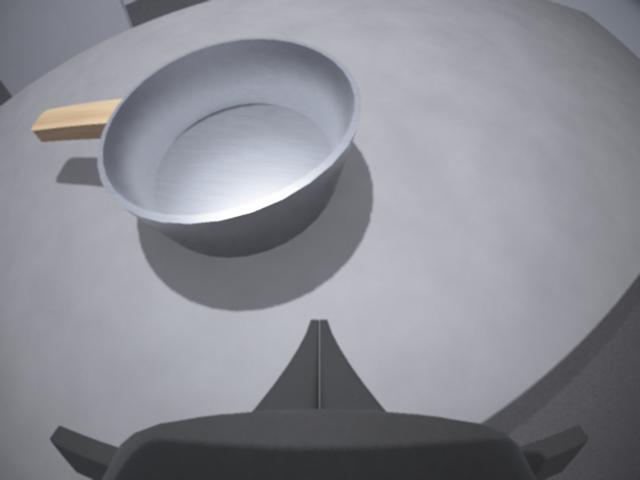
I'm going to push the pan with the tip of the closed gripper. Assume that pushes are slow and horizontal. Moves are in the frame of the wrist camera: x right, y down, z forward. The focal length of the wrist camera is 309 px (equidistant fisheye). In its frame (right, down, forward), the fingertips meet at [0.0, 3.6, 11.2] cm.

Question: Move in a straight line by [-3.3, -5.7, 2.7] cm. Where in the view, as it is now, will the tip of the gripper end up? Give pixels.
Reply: [247, 193]

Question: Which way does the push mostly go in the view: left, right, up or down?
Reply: up

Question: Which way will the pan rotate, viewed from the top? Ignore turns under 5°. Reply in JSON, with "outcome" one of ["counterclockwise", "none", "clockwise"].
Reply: {"outcome": "none"}
